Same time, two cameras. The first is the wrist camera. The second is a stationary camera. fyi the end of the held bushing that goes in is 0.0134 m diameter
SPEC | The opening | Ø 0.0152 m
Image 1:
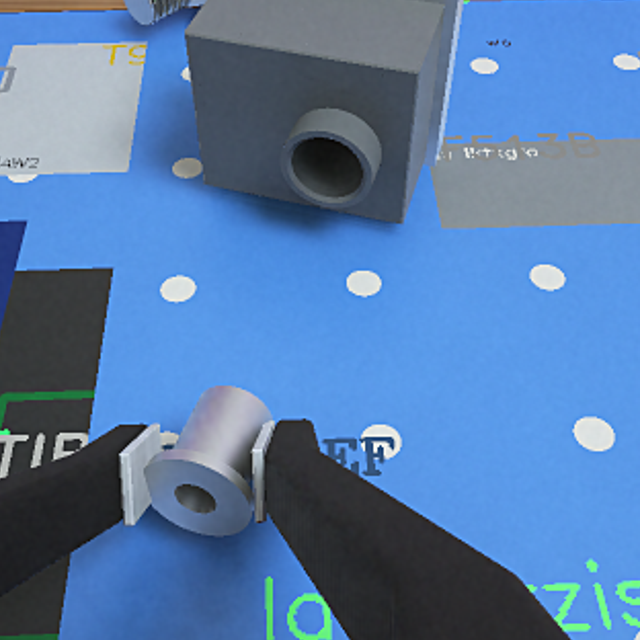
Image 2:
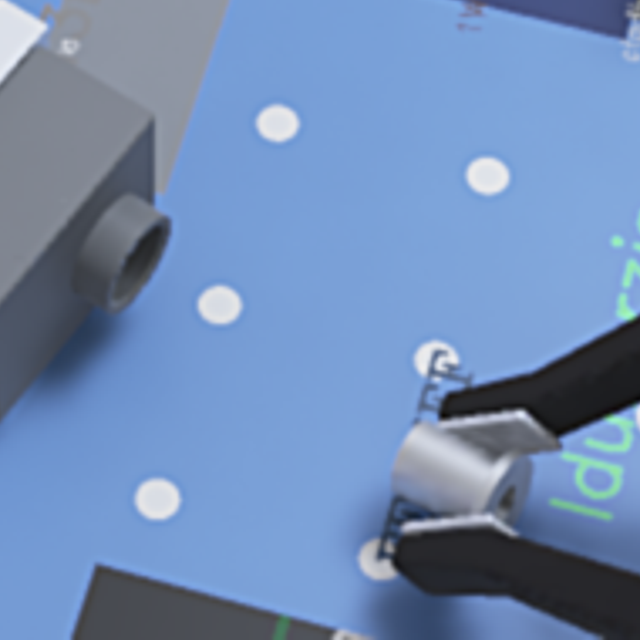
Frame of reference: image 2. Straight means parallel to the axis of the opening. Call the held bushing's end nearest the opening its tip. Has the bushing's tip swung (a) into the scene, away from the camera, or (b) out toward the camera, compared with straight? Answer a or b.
a
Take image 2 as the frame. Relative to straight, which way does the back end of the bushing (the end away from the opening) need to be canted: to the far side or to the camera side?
Far side
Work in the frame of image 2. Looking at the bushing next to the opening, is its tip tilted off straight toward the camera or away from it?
Its tip is tilted off away from the camera.
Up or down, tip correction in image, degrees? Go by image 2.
Up 5°
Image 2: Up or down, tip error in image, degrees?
Down 5°
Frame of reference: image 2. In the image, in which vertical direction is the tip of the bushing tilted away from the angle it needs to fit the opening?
Down
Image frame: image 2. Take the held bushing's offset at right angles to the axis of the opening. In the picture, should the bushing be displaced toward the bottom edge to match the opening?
No
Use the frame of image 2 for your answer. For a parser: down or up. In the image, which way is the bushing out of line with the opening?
down
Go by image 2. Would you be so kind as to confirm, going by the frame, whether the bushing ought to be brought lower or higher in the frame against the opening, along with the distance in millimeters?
Higher, 3.1 mm
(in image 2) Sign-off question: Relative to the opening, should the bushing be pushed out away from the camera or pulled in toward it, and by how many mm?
In toward the camera, 7.3 mm
